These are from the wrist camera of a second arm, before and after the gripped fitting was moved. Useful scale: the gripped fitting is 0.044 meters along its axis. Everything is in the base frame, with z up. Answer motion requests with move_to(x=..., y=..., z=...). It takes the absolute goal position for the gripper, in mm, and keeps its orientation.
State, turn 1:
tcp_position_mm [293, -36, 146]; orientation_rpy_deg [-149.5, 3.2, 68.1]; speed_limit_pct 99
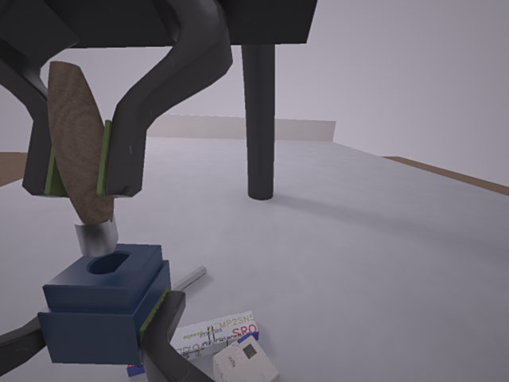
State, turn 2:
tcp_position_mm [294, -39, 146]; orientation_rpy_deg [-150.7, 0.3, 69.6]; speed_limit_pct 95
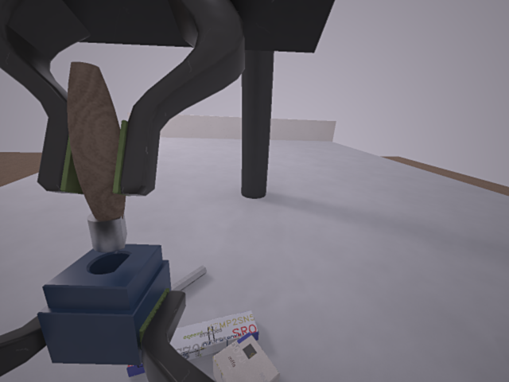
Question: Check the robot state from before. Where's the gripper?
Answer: [294, -39, 146]
